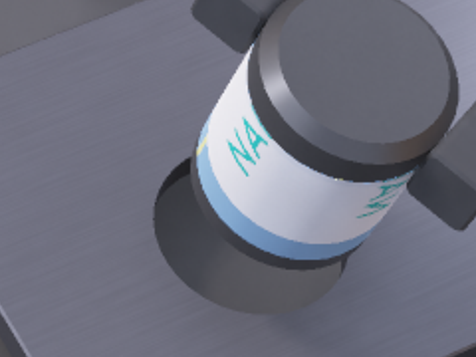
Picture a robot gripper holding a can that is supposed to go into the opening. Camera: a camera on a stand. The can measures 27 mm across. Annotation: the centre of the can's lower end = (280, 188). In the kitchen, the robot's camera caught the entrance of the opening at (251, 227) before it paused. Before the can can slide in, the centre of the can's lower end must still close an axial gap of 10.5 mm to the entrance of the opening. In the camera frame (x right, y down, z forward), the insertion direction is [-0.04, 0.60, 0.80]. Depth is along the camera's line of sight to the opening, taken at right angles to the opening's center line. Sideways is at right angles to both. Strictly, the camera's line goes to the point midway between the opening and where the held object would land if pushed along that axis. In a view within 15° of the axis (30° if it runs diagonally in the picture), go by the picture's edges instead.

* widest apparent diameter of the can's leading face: 166 px
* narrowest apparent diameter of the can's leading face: 136 px
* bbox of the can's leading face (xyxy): [201, 116, 358, 263]
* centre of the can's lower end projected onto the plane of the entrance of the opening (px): (265, 227)
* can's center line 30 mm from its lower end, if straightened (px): (325, 69)
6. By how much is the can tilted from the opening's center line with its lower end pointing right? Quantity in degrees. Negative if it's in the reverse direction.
-7
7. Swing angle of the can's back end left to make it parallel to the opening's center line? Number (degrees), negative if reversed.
7
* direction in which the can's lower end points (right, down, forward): [-0.14, 0.53, 0.84]
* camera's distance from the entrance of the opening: 41.9 cm
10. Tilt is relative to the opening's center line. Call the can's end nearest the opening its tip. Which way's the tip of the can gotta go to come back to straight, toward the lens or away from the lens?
Toward
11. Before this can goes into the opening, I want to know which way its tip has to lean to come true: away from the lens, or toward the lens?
Toward the lens
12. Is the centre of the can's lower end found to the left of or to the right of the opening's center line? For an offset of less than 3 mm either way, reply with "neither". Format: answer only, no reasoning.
neither
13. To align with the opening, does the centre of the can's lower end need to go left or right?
left
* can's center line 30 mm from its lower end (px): (349, 87)
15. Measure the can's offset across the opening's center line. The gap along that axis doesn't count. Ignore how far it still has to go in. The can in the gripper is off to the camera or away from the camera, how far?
Away from the camera, 1.0 mm.
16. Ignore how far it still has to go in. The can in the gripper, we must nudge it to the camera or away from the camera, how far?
To the camera, 1.0 mm.
